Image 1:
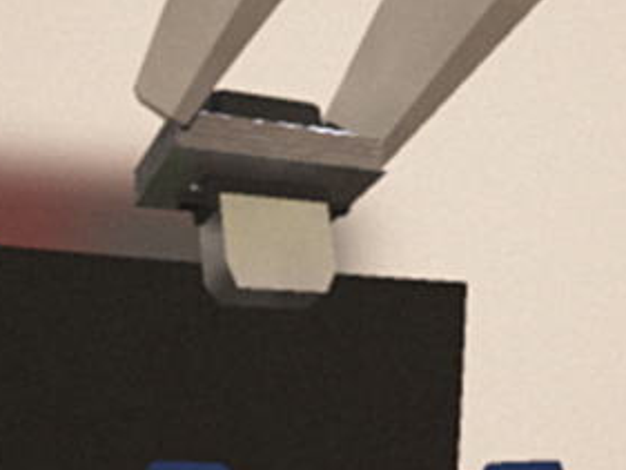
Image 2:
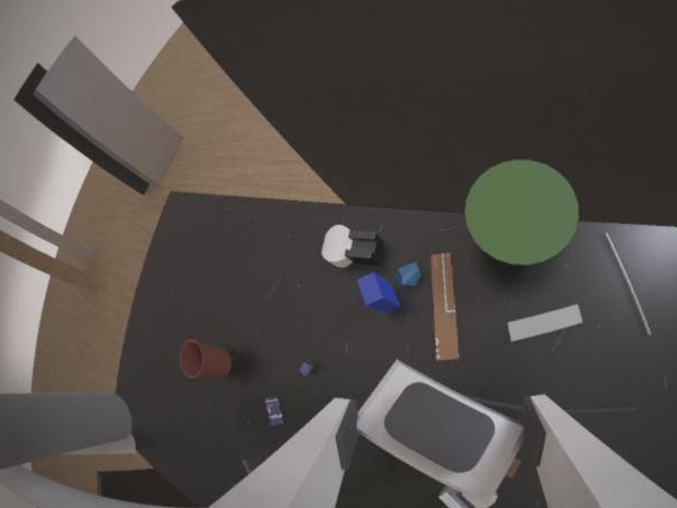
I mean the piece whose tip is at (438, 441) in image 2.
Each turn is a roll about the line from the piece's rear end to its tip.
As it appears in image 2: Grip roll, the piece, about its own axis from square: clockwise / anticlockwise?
Clockwise

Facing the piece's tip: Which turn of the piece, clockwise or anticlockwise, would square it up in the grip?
Clockwise

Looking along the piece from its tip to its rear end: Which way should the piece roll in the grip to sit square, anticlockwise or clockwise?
Clockwise
